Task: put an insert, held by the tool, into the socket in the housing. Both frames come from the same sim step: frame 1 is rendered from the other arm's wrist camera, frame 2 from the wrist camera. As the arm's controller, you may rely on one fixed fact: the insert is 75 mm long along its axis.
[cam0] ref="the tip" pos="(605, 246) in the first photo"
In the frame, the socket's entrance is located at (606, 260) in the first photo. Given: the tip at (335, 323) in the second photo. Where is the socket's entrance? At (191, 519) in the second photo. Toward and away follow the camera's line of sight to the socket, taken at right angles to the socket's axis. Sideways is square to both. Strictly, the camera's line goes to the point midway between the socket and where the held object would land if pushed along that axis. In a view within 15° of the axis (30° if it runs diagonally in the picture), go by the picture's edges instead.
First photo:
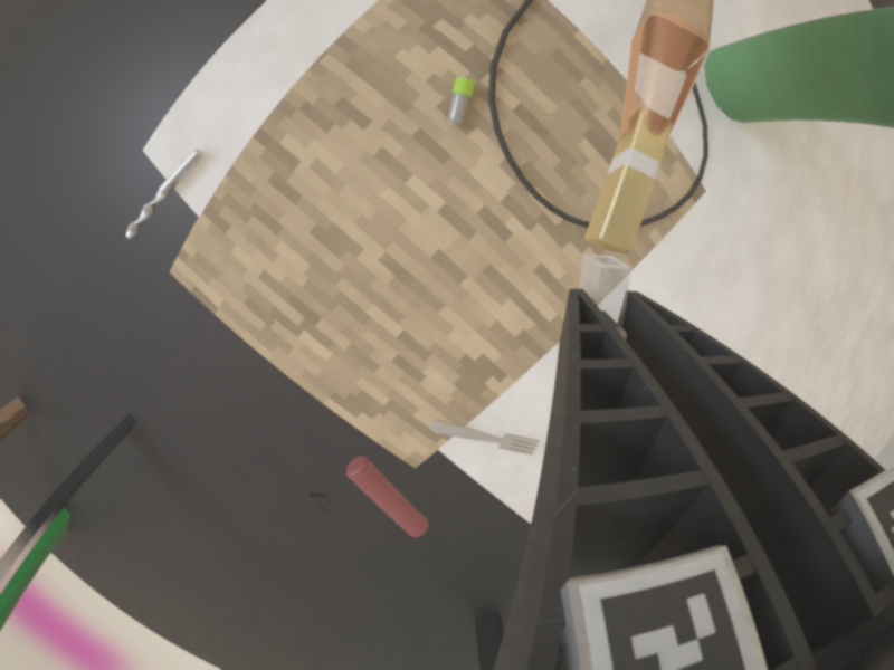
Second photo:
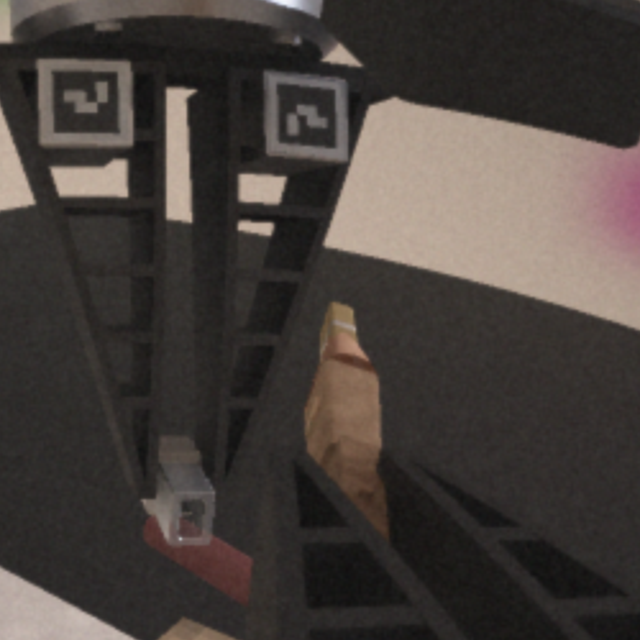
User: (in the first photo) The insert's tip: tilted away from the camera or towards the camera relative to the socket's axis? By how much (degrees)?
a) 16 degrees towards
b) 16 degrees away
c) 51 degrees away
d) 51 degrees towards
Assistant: a
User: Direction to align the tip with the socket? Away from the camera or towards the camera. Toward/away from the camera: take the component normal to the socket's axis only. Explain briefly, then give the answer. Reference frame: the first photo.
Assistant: The first photo: tip at (605, 246), socket at (606, 260)
The second photo: tip at (335, 323), socket at (191, 519)
Let g be the gap along the axis, d the offset away from the first photo's camera, and s the offset to the right in the first photo
s ≈ -0.5 mm
In the first photo it looks 1.7 mm out along the axis: 0.98 g + 0.2 d = 1.7
In the second photo it looks 39.1 mm across the axis (right is positive): -0.8 d - 0.6 s = 39.1
Solving: g = 11.6 mm, d = -48.5 mm
Answer: away
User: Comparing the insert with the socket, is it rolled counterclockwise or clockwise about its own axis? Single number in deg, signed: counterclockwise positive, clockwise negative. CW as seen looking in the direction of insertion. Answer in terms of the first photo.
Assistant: -9
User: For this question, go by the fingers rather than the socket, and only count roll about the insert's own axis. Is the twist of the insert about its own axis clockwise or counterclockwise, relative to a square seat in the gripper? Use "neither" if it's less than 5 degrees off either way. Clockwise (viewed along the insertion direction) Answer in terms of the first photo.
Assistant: clockwise
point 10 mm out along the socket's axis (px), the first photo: (611, 220)
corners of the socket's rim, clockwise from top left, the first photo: (591, 255), (609, 256), (622, 265), (604, 263)
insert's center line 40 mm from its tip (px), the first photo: (677, 4)
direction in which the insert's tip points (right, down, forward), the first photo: [-0.34, 0.90, 0.26]
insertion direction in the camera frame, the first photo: [0.00, 0.91, 0.42]
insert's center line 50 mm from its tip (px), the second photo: (344, 462)
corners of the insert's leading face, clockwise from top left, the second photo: (330, 300), (353, 307), (341, 345), (318, 338)
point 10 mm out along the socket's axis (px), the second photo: (203, 543)
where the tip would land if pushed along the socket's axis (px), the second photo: (312, 308)
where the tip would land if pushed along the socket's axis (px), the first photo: (593, 334)
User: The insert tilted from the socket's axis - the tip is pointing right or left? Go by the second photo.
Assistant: right
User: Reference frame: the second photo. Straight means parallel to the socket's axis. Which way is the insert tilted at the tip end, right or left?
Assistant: Right
